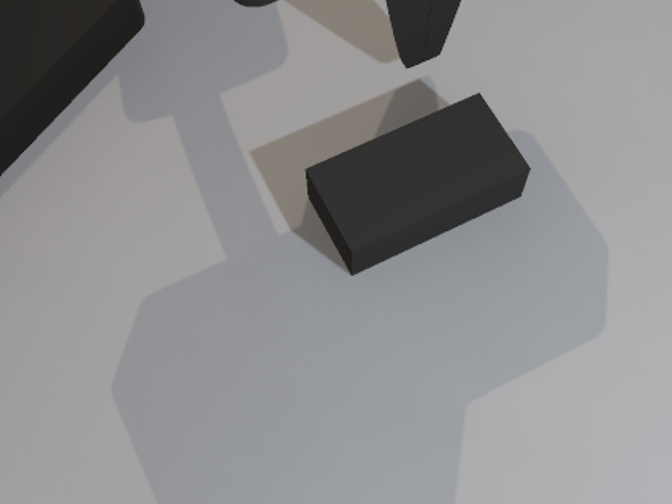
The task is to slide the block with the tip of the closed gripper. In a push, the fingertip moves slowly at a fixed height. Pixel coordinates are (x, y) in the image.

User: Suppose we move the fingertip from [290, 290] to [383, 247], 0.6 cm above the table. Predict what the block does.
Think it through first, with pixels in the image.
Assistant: In the image, it goes mostly right.
The center of mass is at [416, 183]. Projected to the push's height, it's at [415, 187].
The push's line passes below the center of mass.
Pushing right, below the center of mass, turns it counterclockwise.
Answer: It slides, and turns counterclockwise by about 10° (seen from above).
